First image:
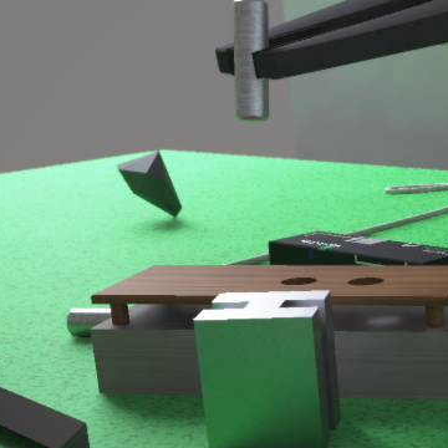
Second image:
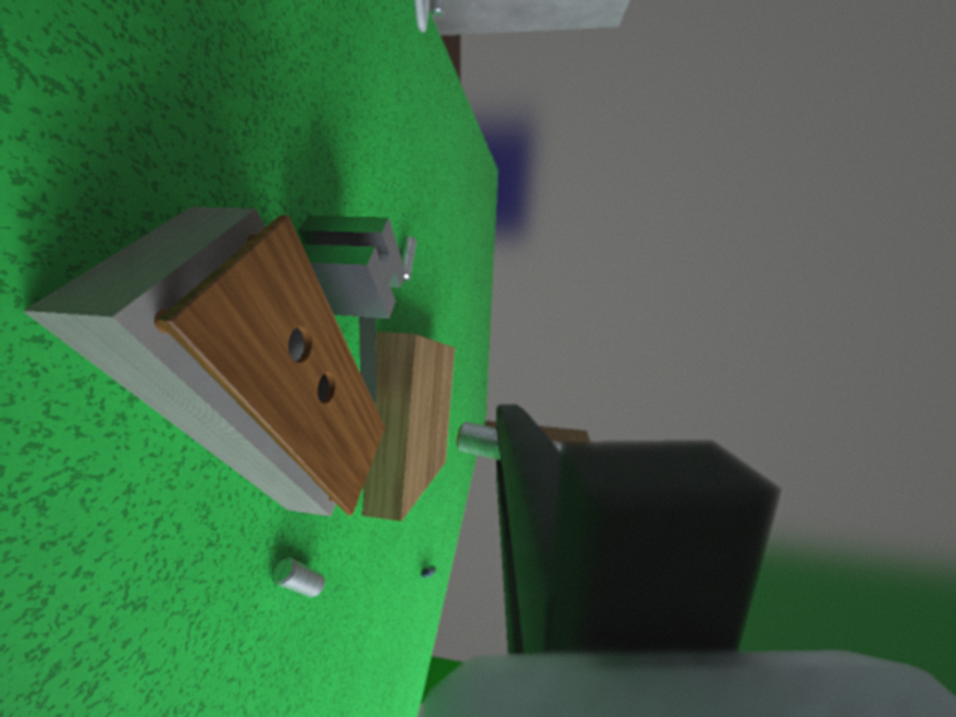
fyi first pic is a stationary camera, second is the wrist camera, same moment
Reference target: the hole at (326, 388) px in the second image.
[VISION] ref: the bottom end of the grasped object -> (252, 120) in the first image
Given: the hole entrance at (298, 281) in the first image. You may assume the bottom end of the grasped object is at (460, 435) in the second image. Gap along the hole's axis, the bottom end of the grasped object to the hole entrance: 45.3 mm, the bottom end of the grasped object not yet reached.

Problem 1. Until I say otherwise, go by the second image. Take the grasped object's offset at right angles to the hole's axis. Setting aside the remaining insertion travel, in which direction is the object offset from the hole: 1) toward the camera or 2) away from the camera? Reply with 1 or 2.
2
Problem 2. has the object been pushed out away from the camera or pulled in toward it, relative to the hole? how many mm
pushed out away from the camera, 6.9 mm
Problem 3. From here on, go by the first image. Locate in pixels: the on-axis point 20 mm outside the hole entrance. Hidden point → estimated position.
(292, 212)
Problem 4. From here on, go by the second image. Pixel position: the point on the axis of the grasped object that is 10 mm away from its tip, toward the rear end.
(489, 442)
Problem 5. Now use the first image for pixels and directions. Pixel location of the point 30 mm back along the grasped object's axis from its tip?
(251, 10)
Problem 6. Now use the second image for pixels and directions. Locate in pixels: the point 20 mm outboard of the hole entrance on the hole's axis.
(384, 393)
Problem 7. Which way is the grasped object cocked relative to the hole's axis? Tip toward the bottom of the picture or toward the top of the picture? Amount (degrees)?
Up, 7 degrees
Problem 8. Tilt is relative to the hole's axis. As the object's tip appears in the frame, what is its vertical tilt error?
Tip tilted up
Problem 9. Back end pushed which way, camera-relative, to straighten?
Away from the camera.
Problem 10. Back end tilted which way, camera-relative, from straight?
Toward the camera.
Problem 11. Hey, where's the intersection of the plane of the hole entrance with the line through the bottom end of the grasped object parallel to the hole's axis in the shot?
(332, 421)
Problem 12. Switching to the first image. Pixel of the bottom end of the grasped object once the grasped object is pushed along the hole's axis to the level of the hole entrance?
(267, 277)
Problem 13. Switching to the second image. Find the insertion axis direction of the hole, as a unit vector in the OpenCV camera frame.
[-0.99, -0.08, 0.13]
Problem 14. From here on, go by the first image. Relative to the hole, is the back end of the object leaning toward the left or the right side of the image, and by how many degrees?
Toward the right side, 5 degrees
